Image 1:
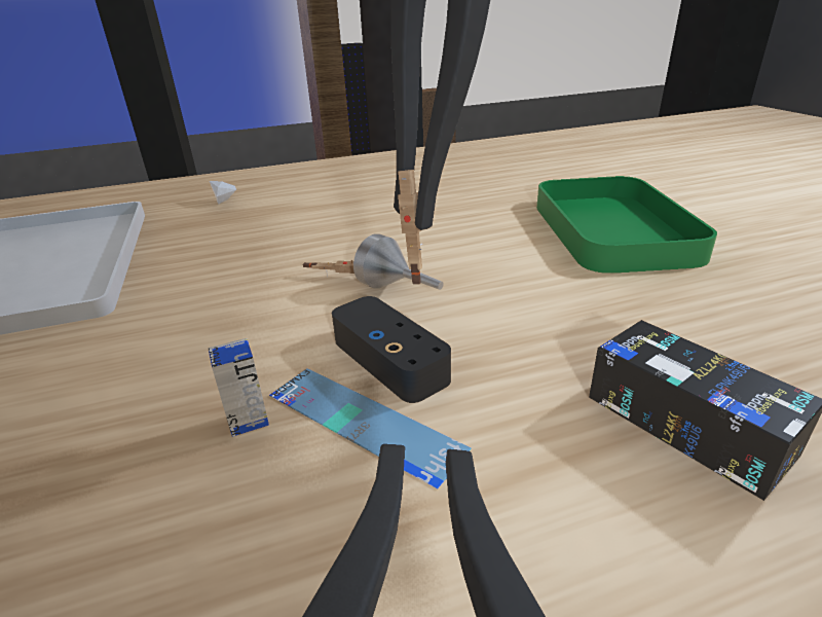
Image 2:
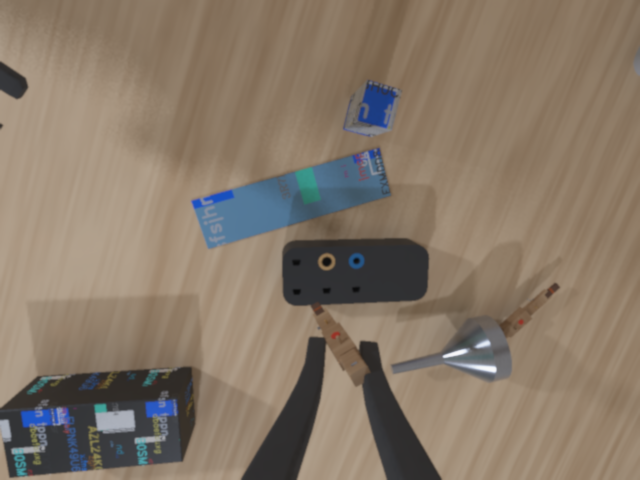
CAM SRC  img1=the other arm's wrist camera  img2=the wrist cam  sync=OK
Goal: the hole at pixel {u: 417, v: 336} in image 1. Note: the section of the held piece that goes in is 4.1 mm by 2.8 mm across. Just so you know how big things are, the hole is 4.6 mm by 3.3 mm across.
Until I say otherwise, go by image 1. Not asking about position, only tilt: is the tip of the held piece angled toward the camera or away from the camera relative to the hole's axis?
toward
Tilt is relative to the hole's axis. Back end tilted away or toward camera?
away
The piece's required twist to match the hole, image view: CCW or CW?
CW
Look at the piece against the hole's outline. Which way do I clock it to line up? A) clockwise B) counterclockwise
A
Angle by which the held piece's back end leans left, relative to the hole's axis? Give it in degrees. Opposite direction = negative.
3
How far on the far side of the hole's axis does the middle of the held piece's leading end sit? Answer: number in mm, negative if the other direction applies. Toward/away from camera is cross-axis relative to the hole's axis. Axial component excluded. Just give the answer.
-11.6
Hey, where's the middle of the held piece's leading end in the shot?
(417, 283)
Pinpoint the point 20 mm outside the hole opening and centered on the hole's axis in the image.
(416, 305)
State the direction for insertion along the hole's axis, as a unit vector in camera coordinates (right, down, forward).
[0.04, 0.86, 0.52]
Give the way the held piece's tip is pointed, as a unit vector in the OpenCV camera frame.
[0.10, 0.93, 0.36]
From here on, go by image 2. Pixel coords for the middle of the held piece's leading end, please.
(315, 306)
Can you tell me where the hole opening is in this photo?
(326, 290)
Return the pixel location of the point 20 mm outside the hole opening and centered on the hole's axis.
(331, 303)
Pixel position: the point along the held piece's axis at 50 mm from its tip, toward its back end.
(355, 367)
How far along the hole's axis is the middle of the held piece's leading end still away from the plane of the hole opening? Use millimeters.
40.0 mm
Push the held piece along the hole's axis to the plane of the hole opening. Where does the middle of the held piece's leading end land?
(309, 280)
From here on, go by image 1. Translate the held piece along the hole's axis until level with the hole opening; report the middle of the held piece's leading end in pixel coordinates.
(419, 348)
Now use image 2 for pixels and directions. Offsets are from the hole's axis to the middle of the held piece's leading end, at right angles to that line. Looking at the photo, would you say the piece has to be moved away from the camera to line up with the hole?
Yes
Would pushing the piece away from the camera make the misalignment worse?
No
